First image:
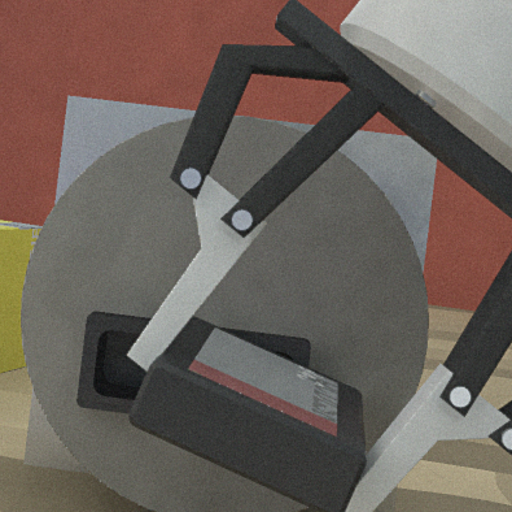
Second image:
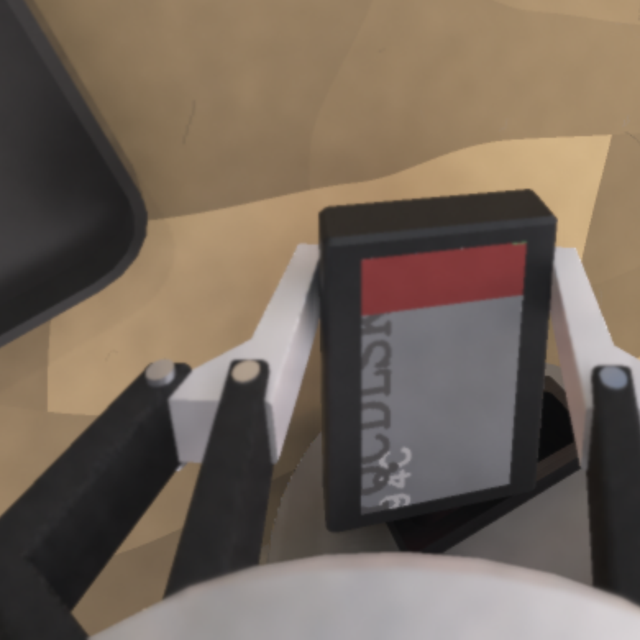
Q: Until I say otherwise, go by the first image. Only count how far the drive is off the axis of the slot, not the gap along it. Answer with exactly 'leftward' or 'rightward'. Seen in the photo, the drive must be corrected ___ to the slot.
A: leftward
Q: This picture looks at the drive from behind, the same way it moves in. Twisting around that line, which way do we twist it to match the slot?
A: Counterclockwise.
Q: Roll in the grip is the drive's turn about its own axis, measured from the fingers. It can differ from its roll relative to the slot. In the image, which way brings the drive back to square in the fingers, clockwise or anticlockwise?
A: clockwise
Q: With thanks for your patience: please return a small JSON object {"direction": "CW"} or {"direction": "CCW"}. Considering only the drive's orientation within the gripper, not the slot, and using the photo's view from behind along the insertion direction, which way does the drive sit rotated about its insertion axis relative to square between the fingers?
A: {"direction": "CCW"}
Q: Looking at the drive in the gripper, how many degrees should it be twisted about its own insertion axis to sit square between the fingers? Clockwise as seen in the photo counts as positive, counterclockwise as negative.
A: 15°
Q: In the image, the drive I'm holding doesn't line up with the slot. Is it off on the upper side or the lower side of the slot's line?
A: lower
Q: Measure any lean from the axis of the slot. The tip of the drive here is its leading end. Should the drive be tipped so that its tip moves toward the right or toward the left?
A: Its tip should move toward the left.
